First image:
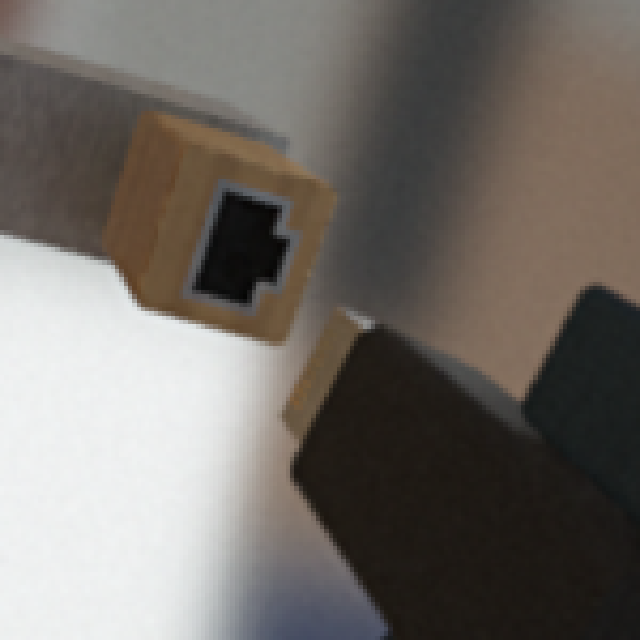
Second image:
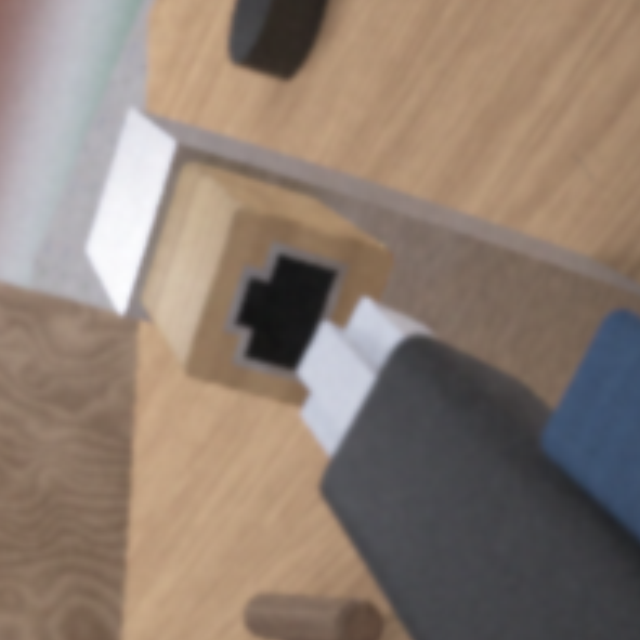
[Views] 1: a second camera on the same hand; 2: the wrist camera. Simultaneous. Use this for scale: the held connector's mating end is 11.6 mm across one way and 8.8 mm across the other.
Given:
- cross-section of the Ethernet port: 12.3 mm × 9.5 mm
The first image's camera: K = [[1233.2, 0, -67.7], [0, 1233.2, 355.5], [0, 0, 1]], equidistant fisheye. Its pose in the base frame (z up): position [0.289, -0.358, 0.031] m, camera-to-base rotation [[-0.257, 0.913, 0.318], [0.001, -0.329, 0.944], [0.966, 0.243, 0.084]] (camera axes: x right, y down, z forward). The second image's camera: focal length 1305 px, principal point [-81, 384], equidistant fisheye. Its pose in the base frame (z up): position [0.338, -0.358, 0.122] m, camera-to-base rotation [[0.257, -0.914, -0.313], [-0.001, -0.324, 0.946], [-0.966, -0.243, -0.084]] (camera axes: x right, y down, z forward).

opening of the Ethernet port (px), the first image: [237, 248]
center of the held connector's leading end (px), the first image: [336, 374]
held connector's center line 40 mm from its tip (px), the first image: [513, 561]
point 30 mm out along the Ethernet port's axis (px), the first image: [312, 329]
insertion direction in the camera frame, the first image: [0.00, -0.33, 0.95]
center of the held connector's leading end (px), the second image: [361, 368]
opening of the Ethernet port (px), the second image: [290, 314]
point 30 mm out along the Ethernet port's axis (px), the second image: [379, 408]
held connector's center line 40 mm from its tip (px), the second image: [565, 609]
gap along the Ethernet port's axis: 31.0 mm
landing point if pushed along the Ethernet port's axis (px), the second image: [271, 278]
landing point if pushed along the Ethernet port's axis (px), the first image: [255, 282]
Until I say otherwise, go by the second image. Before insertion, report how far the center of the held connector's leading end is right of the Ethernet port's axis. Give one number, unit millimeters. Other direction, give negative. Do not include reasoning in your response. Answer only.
-2.4
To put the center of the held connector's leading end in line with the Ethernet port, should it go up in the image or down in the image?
down
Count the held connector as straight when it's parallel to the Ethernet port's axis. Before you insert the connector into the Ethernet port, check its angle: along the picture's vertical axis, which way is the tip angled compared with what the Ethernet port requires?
Up
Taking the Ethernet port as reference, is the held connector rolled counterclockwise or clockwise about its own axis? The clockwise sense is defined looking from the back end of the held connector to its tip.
clockwise
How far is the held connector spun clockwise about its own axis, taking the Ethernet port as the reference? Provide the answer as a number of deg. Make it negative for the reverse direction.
8.0
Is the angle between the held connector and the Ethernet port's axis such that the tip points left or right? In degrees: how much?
left, 0.9°
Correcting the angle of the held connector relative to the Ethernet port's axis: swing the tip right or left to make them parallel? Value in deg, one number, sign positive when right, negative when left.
0.9
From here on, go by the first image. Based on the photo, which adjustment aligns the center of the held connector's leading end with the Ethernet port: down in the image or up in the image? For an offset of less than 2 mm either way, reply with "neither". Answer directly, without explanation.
up
